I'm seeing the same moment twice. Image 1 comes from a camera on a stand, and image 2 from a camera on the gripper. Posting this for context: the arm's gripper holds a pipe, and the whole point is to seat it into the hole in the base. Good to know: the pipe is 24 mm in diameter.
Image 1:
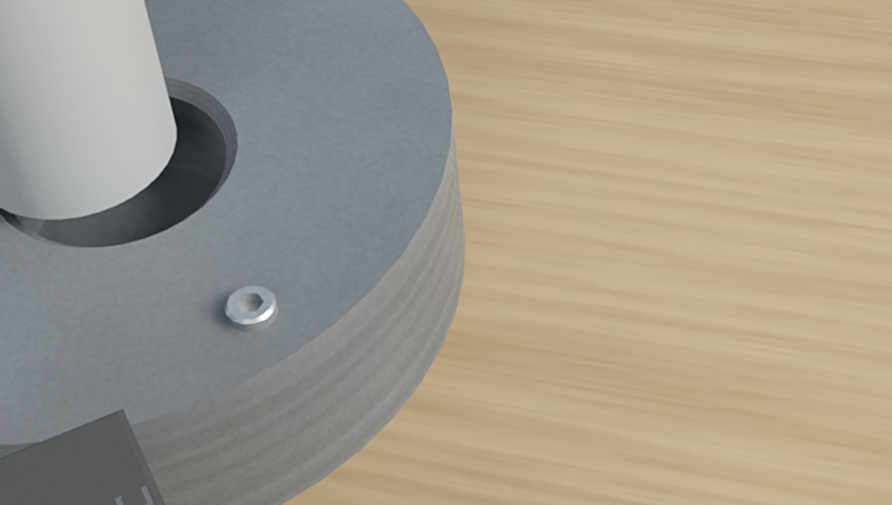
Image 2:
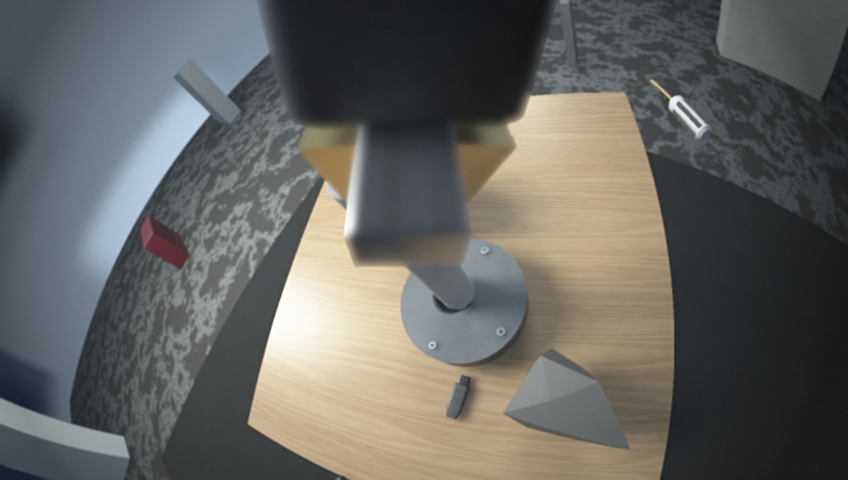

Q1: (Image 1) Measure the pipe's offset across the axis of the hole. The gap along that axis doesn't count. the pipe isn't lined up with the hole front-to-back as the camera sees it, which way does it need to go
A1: forward, toward the camera
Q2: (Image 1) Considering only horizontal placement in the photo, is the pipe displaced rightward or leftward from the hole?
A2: It's displaced leftward.
